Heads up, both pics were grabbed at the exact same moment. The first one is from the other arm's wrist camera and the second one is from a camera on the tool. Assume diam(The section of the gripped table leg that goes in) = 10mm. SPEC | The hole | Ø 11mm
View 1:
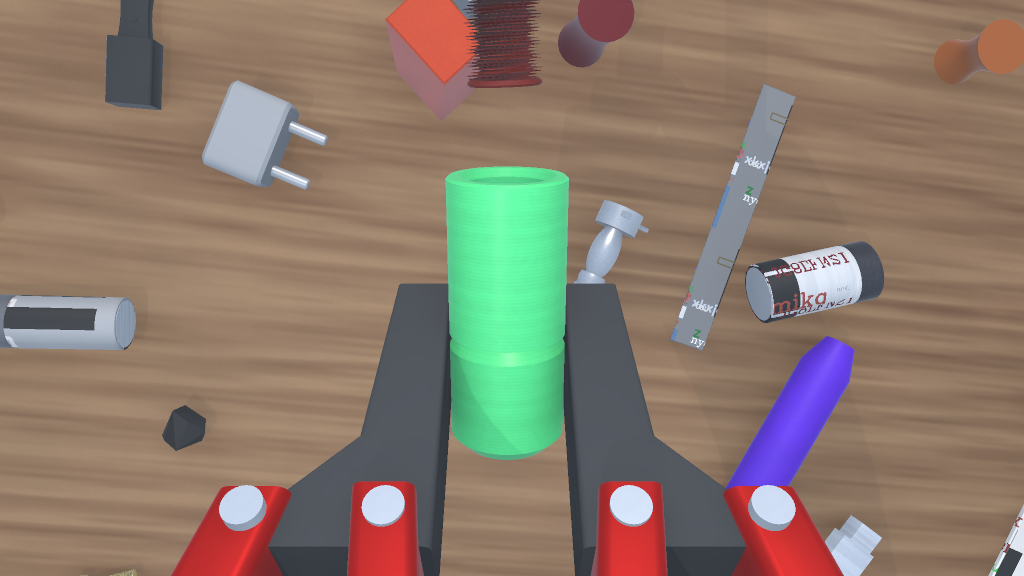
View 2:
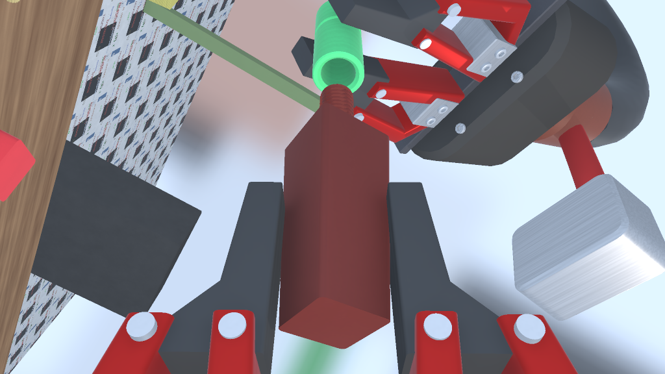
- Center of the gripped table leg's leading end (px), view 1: (504, 85)
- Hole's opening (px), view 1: (507, 175)
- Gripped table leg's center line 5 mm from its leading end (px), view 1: (503, 44)
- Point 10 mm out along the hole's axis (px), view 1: (507, 97)
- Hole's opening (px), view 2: (338, 75)
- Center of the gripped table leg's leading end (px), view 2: (336, 96)
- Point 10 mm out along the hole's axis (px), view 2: (338, 94)
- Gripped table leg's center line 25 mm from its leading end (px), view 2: (335, 155)
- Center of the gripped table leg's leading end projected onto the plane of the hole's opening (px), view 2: (336, 75)
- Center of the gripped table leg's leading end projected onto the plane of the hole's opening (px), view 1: (505, 174)

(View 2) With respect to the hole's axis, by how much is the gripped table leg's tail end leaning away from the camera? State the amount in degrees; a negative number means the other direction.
2

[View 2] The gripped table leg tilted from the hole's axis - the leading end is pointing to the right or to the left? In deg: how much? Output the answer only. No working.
1 deg right
